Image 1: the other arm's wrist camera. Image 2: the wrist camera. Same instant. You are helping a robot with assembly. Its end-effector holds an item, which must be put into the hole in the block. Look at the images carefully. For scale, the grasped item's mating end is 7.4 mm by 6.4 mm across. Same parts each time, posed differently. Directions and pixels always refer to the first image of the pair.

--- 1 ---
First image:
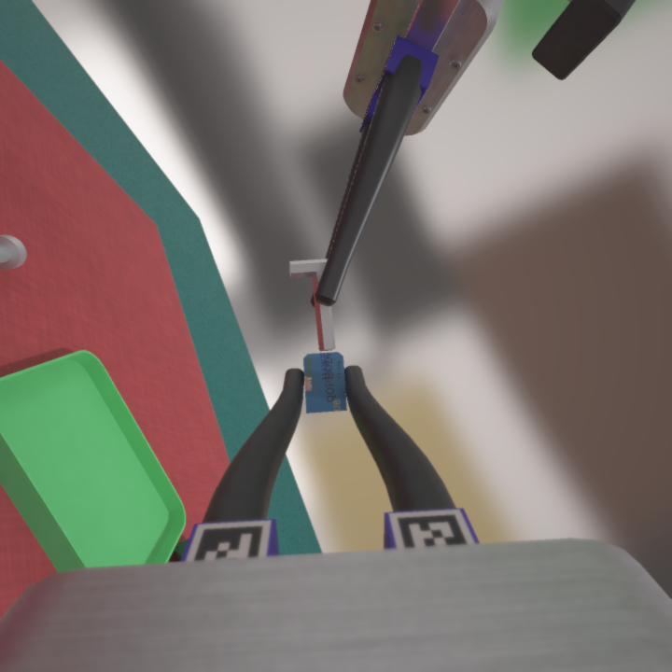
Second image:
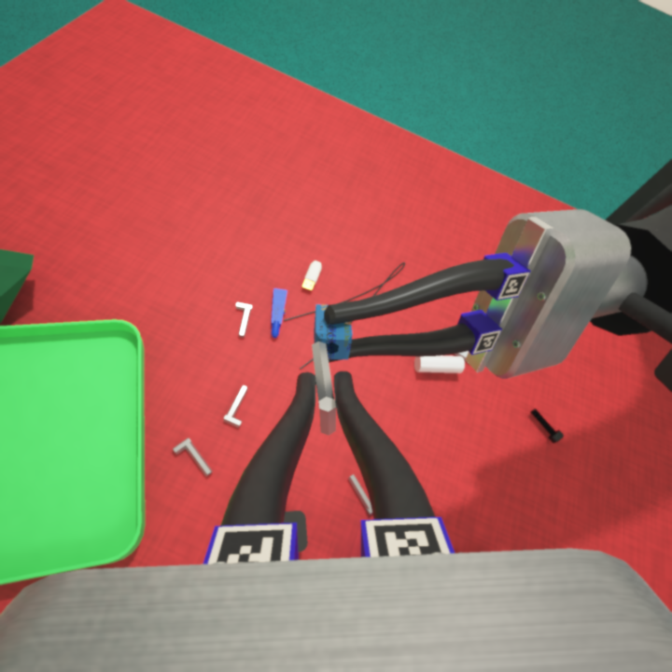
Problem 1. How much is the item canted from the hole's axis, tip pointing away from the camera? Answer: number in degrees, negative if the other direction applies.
5
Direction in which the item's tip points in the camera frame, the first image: [0.10, 1.00, 0.02]

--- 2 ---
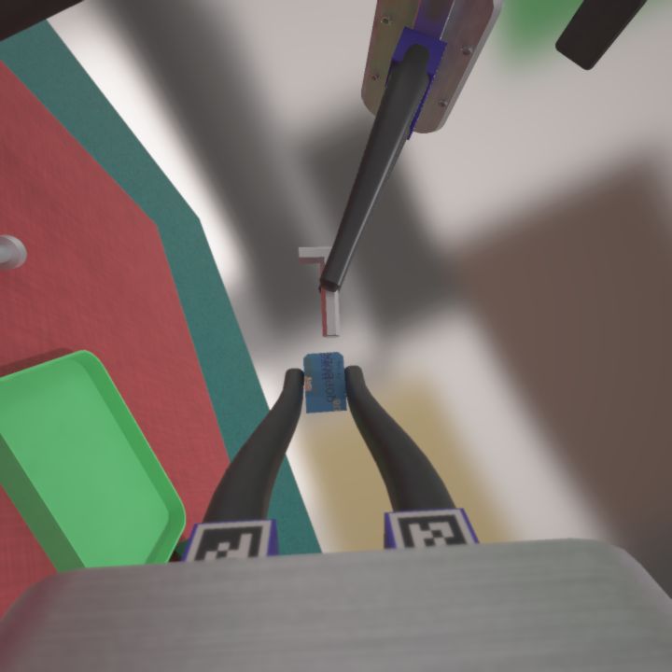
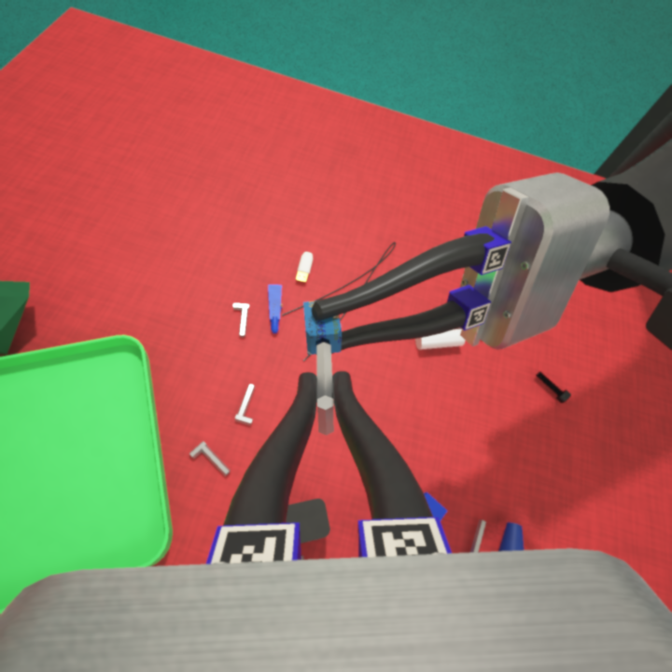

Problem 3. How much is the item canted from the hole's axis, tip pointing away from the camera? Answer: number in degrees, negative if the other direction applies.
-4
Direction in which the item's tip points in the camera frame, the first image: [0.04, 0.99, -0.14]

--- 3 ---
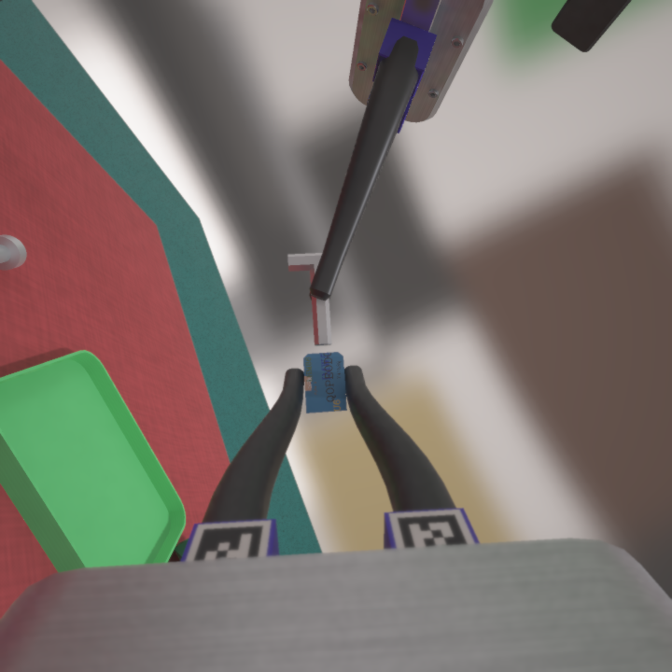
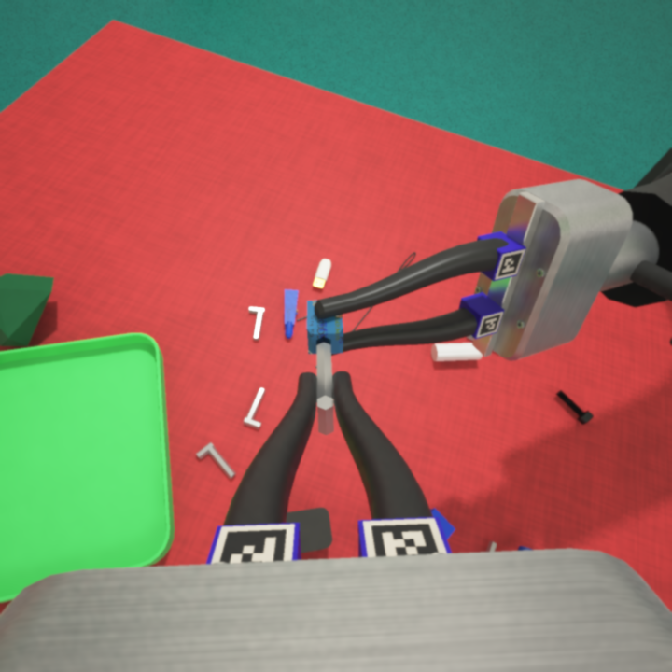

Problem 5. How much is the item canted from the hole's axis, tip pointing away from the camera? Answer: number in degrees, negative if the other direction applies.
0
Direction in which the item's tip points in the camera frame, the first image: [0.07, 1.00, -0.07]

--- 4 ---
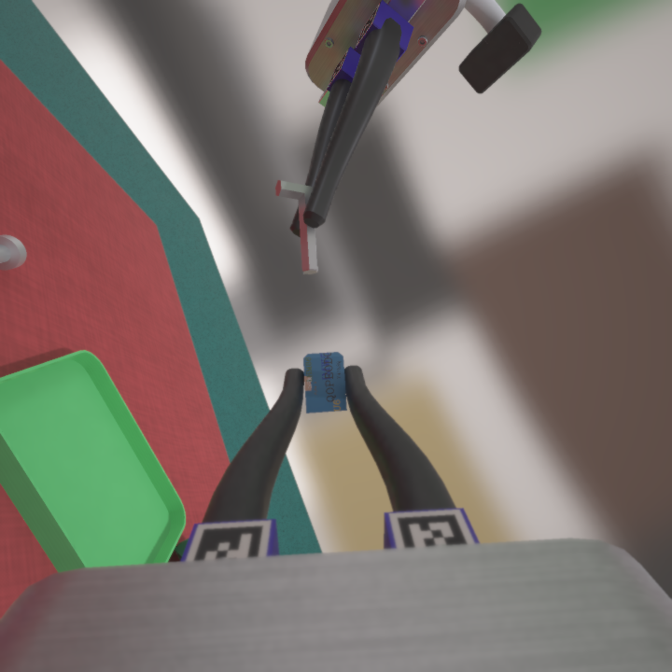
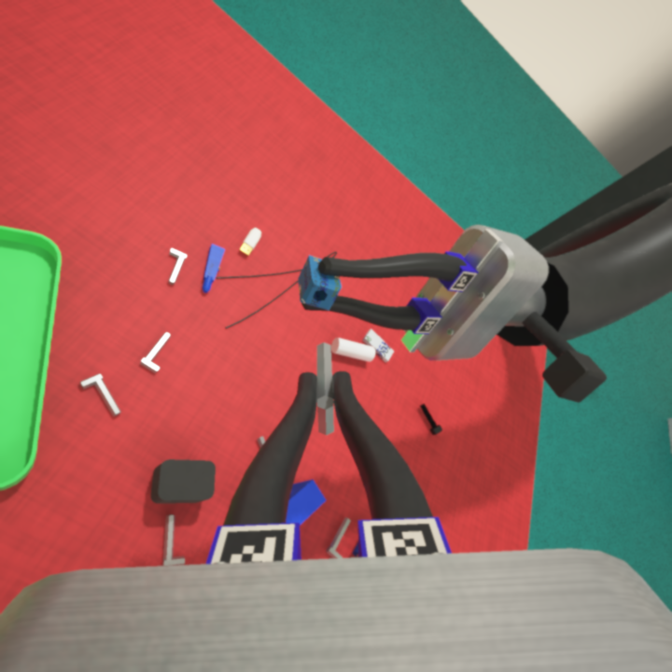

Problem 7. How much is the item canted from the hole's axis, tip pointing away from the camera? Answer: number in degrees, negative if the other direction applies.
-5
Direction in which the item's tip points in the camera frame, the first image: [0.07, 0.99, -0.15]

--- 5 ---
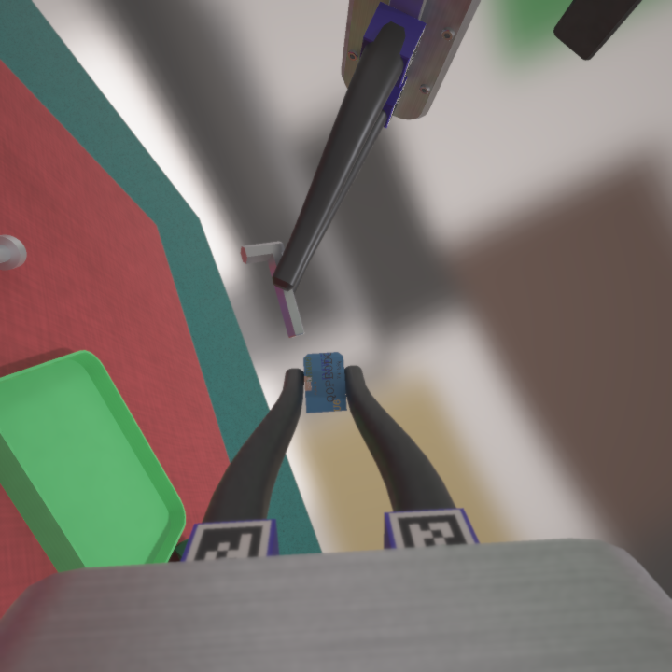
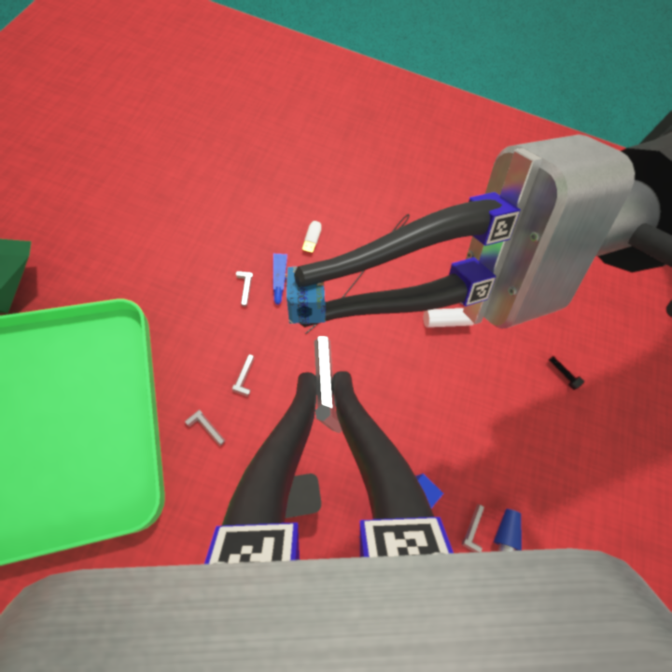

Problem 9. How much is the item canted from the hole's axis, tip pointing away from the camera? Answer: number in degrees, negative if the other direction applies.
1
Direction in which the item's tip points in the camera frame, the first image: [0.27, 0.96, -0.03]

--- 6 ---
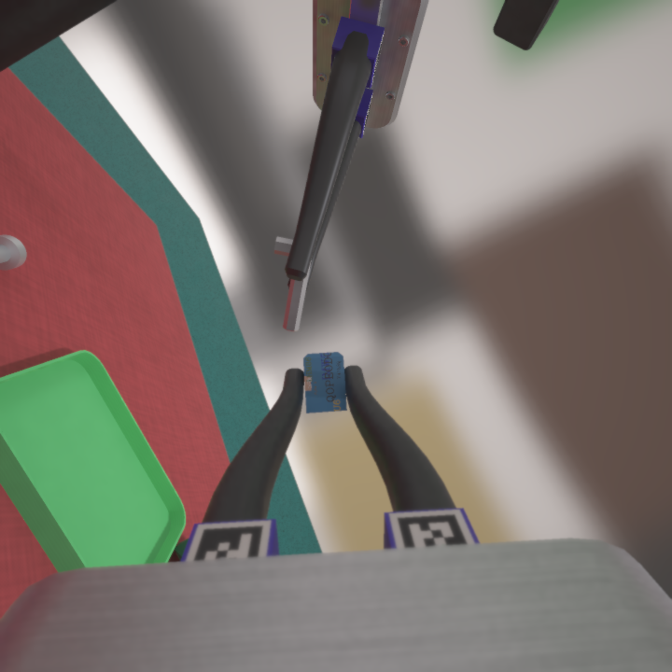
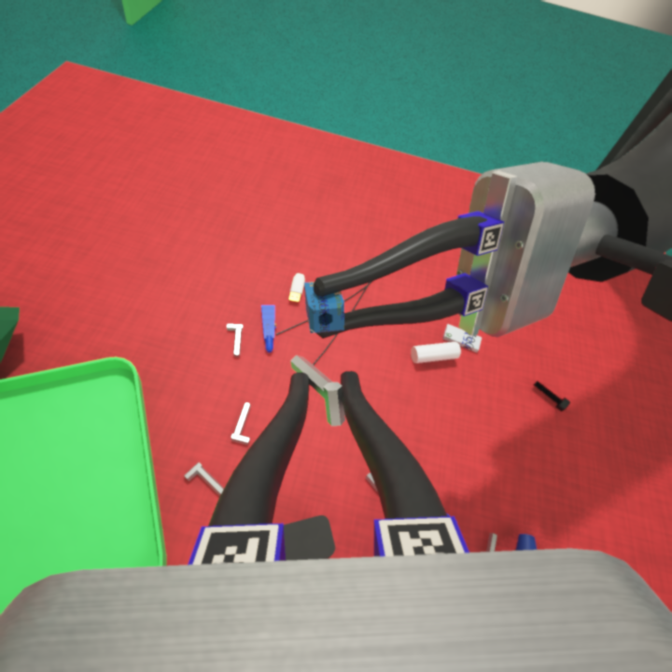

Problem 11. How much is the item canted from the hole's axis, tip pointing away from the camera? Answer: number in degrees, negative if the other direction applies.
20
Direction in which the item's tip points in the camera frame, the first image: [-0.20, 0.95, 0.26]
